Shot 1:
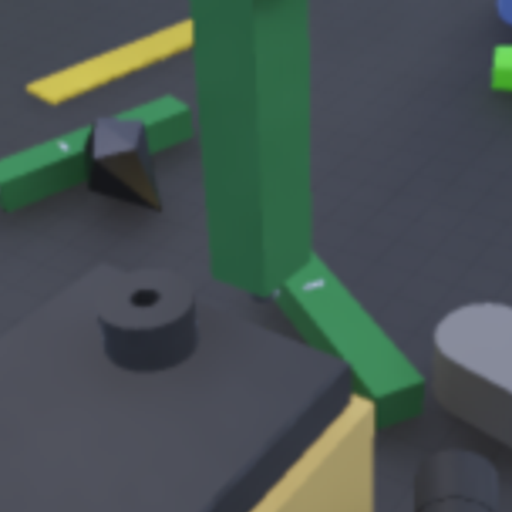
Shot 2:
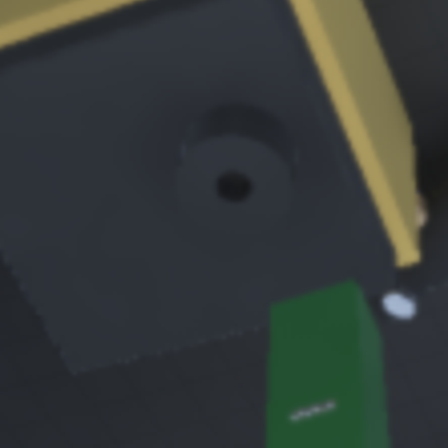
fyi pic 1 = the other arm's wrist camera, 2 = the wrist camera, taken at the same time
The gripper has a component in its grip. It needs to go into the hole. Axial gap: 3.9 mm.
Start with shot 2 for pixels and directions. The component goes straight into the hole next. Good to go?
No. Swing the component's back end 2° left and 2° away from the camera, pivoting on its tip. Shift the component 14 mm left and 14 mm toward the camera. Then guide it straight in.

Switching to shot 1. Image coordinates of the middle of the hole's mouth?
(144, 298)

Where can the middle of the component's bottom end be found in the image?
(263, 295)

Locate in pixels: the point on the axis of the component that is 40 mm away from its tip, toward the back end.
(251, 28)

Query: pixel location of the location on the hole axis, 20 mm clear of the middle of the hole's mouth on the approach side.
(126, 186)

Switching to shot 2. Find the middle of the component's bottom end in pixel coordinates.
(325, 299)

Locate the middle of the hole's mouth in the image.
(233, 186)

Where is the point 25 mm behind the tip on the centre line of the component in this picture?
(328, 421)

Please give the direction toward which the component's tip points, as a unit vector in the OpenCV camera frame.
[0.02, -0.34, 0.94]

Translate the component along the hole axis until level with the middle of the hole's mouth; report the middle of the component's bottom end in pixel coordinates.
(326, 282)

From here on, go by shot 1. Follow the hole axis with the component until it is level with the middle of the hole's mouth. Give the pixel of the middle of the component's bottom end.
(264, 316)

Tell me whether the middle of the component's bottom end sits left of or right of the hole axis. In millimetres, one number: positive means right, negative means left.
18

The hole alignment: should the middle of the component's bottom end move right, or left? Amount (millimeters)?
left, 18 mm
